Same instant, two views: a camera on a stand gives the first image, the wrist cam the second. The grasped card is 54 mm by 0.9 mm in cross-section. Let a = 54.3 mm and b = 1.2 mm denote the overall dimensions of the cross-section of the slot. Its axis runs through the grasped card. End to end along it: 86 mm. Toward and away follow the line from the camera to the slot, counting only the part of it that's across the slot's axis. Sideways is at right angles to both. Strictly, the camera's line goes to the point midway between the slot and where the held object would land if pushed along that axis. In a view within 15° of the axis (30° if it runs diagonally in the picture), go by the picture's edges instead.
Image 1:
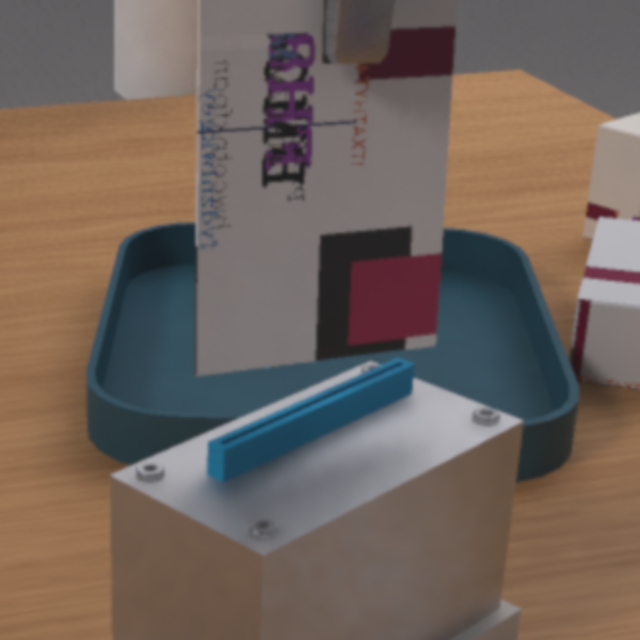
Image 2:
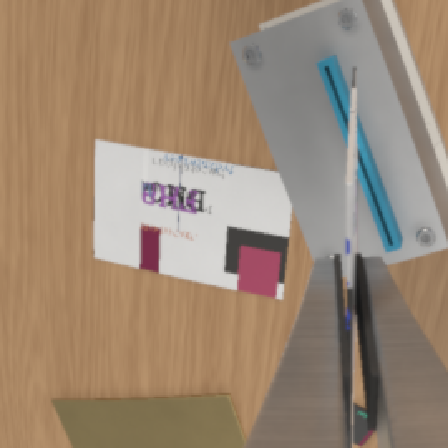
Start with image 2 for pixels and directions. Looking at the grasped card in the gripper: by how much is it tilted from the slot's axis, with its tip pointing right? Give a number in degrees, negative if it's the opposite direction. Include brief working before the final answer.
Tip at (355, 167)
50 mm back along its center line: (353, 248)
If it were straight, that would be at (320, 235)
The difference has a component of 35.7 px right
At about 5.07 px/mm, that's 35.7 / 5.07 = 7.0 mm
Its back end leans asin(7.0 / 50) = 8° that way, so its tip points left
So: -8

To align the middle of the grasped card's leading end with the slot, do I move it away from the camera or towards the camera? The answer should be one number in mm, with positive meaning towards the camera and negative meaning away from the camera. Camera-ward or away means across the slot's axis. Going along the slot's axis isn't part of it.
0.0

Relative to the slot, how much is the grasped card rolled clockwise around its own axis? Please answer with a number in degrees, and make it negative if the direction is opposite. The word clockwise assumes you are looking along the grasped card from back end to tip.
20
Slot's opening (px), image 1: (316, 401)
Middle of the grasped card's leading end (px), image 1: (318, 360)
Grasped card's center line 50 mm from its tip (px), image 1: (328, 104)
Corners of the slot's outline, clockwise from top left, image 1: (223, 440), (396, 363), (400, 365), (227, 442)
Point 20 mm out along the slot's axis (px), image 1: (321, 309)
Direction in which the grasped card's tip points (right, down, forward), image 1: [0.01, 0.94, 0.34]
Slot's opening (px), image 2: (359, 158)
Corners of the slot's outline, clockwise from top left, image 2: (325, 71), (329, 69), (392, 241), (388, 242)
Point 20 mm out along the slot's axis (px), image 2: (349, 178)
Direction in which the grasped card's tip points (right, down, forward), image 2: [0.08, -0.24, 0.97]
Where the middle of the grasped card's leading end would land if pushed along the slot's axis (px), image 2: (360, 158)
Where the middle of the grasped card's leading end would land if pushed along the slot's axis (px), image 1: (316, 401)
